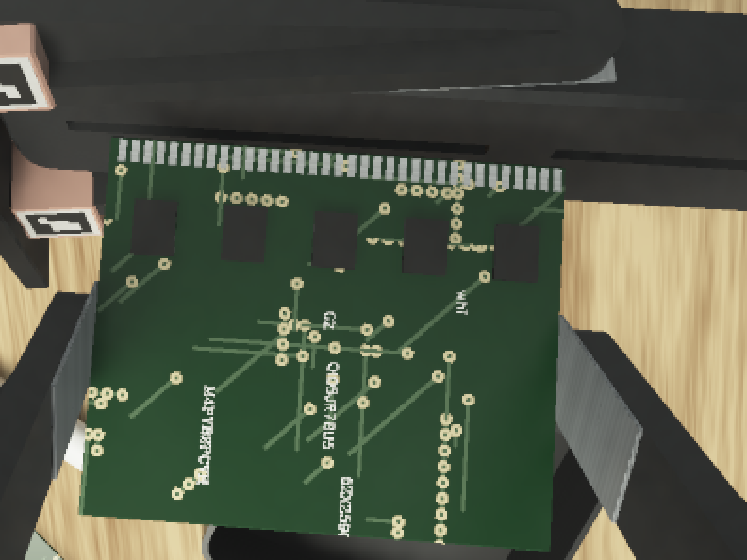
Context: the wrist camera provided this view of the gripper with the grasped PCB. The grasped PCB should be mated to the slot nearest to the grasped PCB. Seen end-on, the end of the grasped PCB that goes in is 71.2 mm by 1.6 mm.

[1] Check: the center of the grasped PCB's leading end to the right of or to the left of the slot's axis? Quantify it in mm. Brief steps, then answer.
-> Leading end at [336, 152], slot at [275, 137]
Gap along the axis ≈ 8.8 mm
Pushed straight in, it lands at [339, 101]
Its miss has a component of 61.3 px to the right
Scale that way ≈ 6.01 px/mm
Offset = 61.3 / 6.01 = 10.2 mm
Answer: 10.2 mm right

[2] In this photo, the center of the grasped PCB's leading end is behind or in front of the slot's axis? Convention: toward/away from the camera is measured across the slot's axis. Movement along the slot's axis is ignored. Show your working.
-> Leading end at [336, 152], slot at [275, 137]
Gap along the axis ≈ 8.8 mm
Pushed straight in, it lands at [339, 101]
Its miss has a component of 38.3 px toward the viewer
Scale that way ≈ 2.69 px/mm
Offset = 38.3 / 2.69 = 14.2 mm
Answer: in front

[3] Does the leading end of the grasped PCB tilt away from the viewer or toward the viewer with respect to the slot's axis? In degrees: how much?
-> 7° toward

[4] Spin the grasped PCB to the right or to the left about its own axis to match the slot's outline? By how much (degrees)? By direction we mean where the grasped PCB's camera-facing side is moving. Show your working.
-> Across its leading end, its midline runs from [120, 138] to [554, 168]
Matched to the slot, that would run from [121, 139] to [556, 166]
So it's rolled about 1° to the right
Answer: 1° left
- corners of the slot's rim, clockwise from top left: [65, 120], [490, 145], [484, 154], [69, 130]
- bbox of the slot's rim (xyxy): [65, 120, 490, 154]
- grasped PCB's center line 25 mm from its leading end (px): [326, 309]
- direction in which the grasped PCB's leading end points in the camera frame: [0.08, -0.99, 0.10]
